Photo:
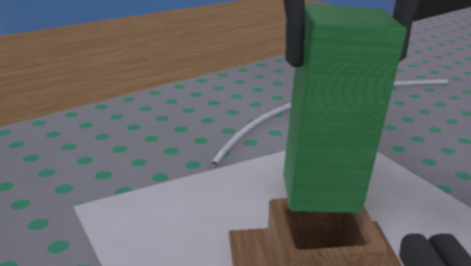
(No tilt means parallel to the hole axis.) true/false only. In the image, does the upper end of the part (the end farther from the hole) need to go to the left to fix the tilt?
true

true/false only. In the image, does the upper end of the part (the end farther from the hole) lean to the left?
false

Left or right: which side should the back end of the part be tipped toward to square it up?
Left

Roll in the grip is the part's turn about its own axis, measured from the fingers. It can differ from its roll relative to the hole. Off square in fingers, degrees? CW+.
+4°

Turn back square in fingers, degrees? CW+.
-4°

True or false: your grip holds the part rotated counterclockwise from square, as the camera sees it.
False

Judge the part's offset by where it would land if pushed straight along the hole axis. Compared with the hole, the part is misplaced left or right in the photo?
Left

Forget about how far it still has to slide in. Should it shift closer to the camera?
Yes

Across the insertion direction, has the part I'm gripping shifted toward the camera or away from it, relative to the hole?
It has shifted away from the camera.

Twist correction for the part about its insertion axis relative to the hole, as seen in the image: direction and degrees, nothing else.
counterclockwise 4°
